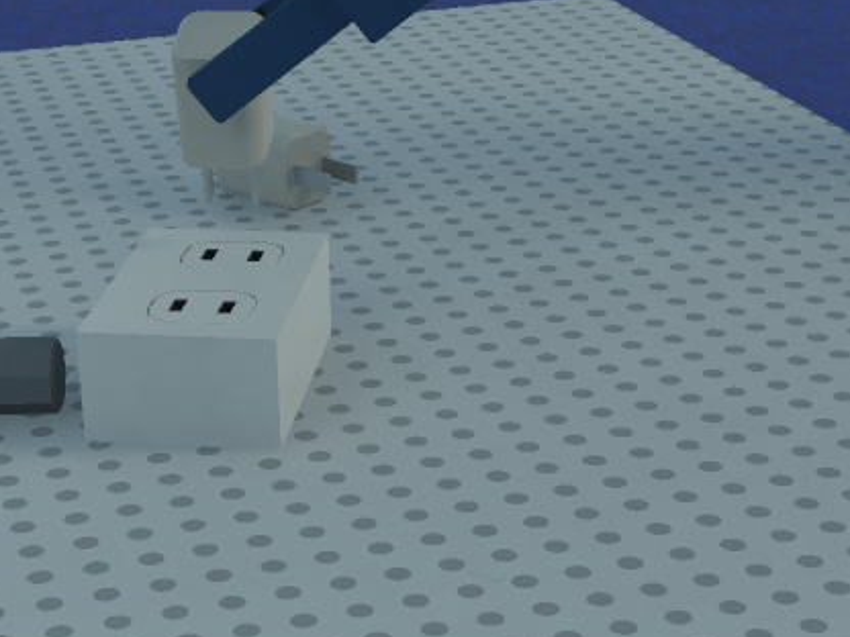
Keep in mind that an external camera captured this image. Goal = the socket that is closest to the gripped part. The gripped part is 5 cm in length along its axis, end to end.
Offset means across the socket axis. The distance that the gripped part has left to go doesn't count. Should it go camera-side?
Yes.
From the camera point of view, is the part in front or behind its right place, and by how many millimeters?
Behind, 10.5 mm
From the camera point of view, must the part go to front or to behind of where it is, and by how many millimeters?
To front, 10.5 mm
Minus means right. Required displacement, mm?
1.1 mm
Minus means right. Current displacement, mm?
-1.1 mm
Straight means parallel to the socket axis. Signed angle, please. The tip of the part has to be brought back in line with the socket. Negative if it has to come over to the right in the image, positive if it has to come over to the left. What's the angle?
2°
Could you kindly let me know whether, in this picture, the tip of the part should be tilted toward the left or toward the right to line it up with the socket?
The tip should be tilted toward the left.
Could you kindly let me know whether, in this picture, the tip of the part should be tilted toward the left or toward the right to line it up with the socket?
The tip should be tilted toward the left.
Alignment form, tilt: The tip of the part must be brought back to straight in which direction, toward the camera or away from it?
The tip must be brought back 12° toward the camera.
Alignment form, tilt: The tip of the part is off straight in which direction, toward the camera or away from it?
The tip is off straight by 12° away from the camera.
